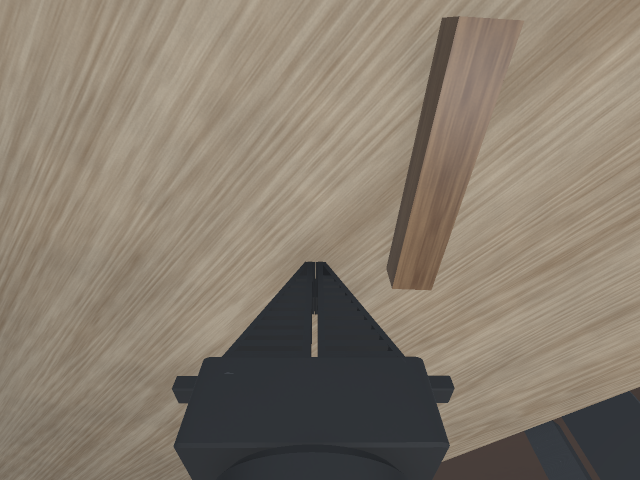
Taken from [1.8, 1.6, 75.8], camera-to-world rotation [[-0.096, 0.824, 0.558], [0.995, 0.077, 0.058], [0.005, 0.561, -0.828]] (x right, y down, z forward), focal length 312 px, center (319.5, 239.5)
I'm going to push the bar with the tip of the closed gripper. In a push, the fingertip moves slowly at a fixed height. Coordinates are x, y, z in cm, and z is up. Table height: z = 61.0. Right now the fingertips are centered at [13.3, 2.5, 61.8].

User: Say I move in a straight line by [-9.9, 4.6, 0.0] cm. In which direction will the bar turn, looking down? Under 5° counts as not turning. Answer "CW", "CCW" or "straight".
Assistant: CW

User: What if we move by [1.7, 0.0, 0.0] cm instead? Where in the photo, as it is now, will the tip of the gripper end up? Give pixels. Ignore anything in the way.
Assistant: [312, 291]

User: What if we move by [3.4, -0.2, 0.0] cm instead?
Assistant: [307, 310]

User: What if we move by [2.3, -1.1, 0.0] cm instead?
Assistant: [295, 297]

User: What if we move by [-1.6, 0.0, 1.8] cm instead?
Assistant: [317, 269]
